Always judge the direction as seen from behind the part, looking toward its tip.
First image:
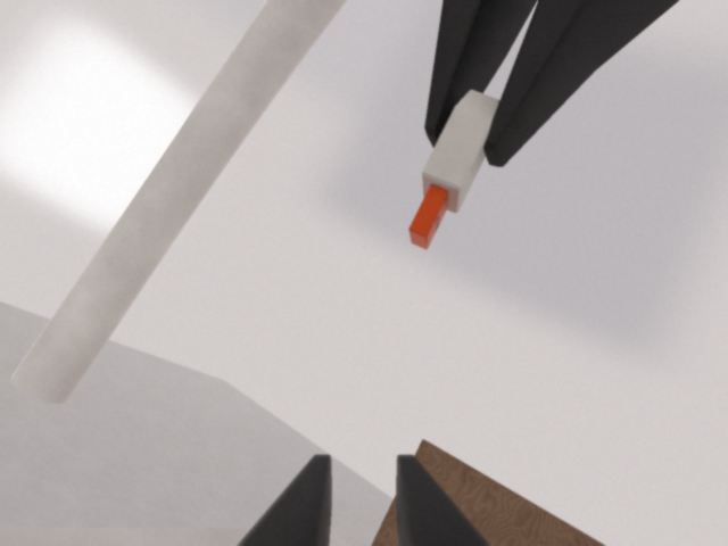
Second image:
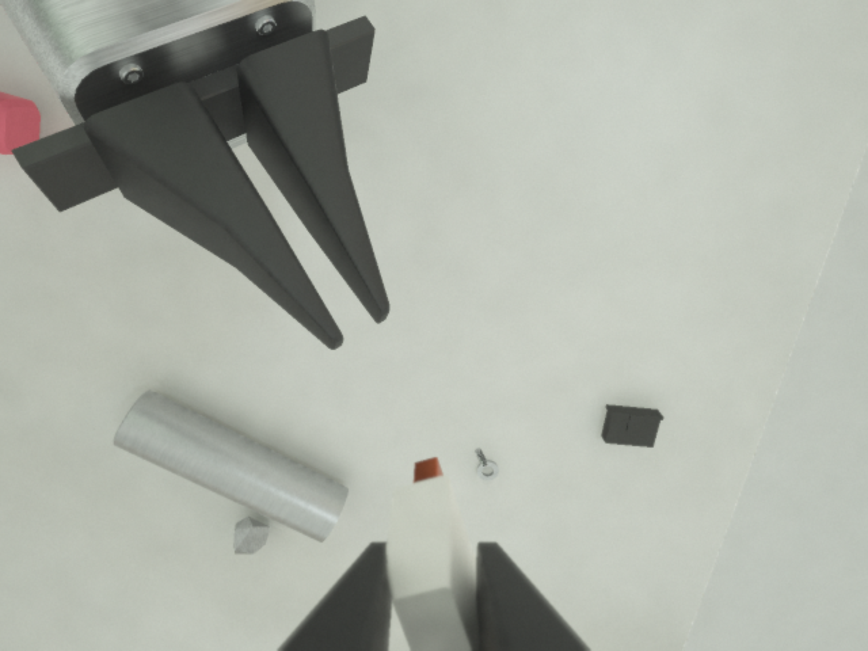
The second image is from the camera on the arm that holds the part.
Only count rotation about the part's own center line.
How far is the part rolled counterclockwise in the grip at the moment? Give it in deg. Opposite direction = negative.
+17

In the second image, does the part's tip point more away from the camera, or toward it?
Away

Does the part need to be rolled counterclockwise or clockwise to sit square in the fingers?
Clockwise
